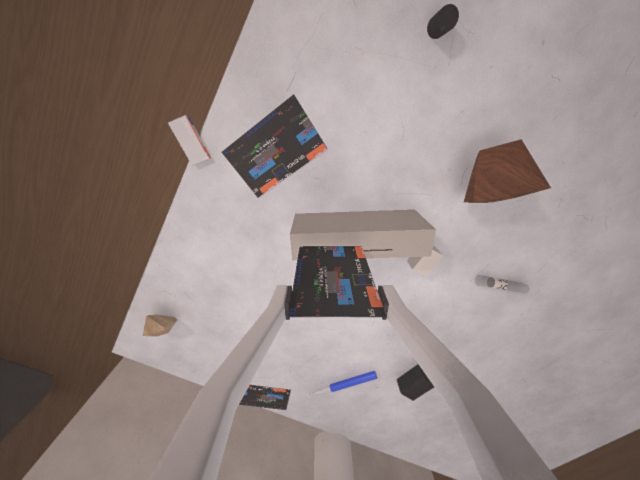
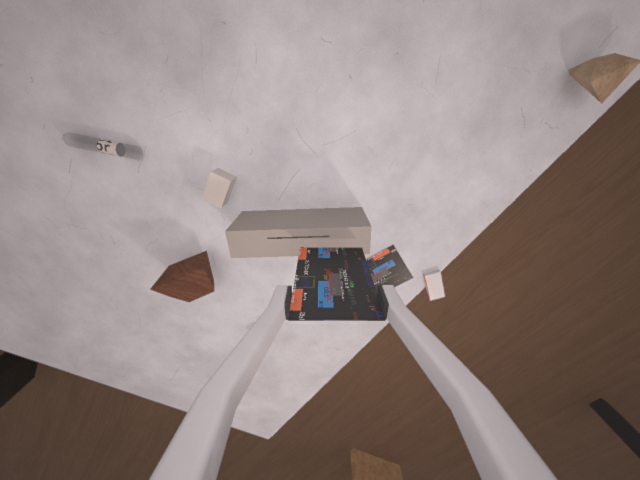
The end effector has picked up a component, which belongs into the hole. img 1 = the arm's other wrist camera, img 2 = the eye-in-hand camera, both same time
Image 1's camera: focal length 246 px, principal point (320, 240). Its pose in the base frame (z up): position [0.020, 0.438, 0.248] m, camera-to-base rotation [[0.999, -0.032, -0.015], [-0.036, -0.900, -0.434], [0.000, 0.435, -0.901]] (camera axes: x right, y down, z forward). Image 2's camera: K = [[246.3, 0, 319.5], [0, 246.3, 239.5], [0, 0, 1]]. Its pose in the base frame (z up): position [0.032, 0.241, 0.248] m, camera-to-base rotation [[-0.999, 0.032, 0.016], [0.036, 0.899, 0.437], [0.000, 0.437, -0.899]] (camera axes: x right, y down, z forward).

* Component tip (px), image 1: (330, 246)
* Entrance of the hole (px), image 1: (361, 250)
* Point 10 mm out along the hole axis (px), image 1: (363, 256)
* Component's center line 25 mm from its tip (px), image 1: (332, 261)
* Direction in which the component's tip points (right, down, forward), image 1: [0.00, -0.43, 0.90]
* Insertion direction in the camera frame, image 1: [0.00, -0.43, 0.90]
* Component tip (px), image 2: (330, 247)
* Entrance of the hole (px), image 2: (298, 237)
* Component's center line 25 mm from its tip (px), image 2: (332, 262)
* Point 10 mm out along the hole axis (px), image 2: (297, 242)
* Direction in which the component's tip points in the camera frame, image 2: [0.00, -0.44, 0.90]
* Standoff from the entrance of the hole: 6 mm
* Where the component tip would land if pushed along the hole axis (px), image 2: (330, 244)
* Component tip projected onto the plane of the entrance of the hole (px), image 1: (330, 243)
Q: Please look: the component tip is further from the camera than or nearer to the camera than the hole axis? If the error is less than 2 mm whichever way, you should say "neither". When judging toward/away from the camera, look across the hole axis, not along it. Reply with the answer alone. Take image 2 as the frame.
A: Further
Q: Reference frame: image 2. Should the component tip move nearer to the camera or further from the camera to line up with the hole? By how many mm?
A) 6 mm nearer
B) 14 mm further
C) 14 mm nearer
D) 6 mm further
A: A
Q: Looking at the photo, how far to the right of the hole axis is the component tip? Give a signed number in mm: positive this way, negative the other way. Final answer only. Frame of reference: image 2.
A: 29
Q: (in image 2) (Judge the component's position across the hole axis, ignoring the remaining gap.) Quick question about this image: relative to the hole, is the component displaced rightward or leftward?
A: It's displaced rightward.
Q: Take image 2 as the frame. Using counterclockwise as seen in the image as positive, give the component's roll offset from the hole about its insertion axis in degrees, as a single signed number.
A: -2
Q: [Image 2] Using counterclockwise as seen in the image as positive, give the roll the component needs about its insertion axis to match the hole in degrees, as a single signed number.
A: 2
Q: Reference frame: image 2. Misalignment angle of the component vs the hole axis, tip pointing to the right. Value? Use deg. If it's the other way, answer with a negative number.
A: 0
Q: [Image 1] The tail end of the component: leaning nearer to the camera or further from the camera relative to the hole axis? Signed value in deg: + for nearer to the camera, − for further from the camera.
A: 0
